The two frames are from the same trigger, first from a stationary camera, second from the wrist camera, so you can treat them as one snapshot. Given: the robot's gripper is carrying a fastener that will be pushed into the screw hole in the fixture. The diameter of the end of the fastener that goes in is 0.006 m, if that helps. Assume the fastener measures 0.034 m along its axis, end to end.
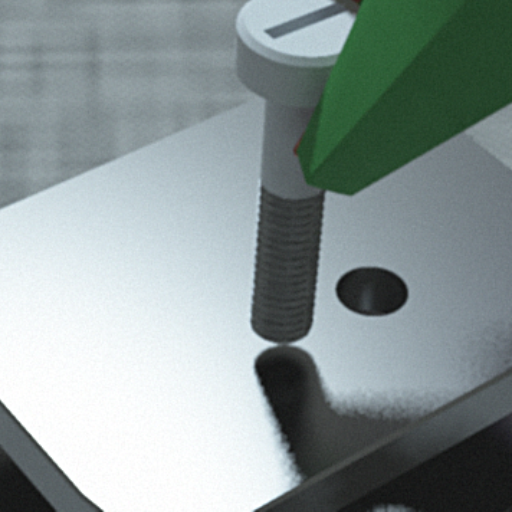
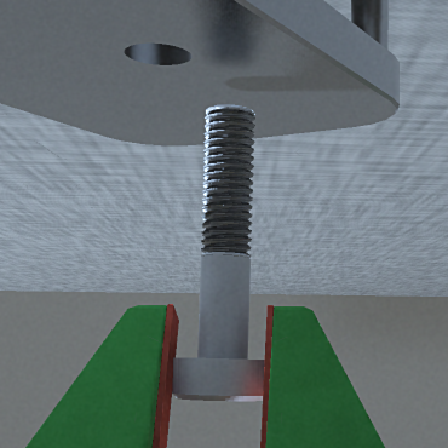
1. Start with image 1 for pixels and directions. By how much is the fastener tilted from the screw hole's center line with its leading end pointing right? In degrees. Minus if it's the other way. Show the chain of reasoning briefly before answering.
Leading end at (280, 323)
30 mm back along its center line: (303, 57)
If it were straight, that would be at (293, 62)
The difference has a component of 8.8 px right
At about 12.06 px/mm, that's 8.8 / 12.06 = 0.7 mm
Its rear end leans asin(0.7 / 30) = 1° that way, so its leading end points left
Answer: -1
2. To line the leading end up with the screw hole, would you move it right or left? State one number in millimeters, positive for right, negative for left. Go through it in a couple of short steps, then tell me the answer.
Leading end at (280, 323), screw hole at (371, 291)
Gap along the axis ≈ 3.2 mm
Pushed straight in, it lands at (279, 349)
Its miss has a component of 88.3 px left
Scale that way ≈ 10.65 px/mm
Offset = 88.3 / 10.65 = 8.3 mm
Answer: 8.3
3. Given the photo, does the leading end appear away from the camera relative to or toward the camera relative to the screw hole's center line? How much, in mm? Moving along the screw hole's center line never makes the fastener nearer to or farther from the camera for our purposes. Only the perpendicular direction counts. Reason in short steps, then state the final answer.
Image 1: leading end at (280, 323), screw hole at (371, 291)
Image 2: leading end at (230, 111), screw hole at (158, 54)
Let g be the gap along the axis, d the offset away from image 1's camera, and s the offset to the right in image 1
s ≈ -8.3 mm
In image 1 it looks -3.7 mm out along the axis: 0.73 g + 0.68 d + 0.02 s = -3.7
In image 2 it looks 8.3 mm across the axis (right is positive): -1.0 d + 0.04 s = 8.3
Solving: g = 3.2 mm, d = -8.6 mm
Answer: toward, 8.6 mm
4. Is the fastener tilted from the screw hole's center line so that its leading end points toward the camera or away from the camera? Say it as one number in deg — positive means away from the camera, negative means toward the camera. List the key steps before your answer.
If it were straight, the fastener would be seen about 46° from end-on
It's seen about 48° from end-on
Its rear end leans 48 - 46 = 2° away from the camera, so its leading end points toward the camera
Answer: -2
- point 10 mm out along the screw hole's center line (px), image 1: (378, 212)
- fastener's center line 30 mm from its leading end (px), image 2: (222, 367)
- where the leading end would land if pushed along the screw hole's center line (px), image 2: (230, 84)
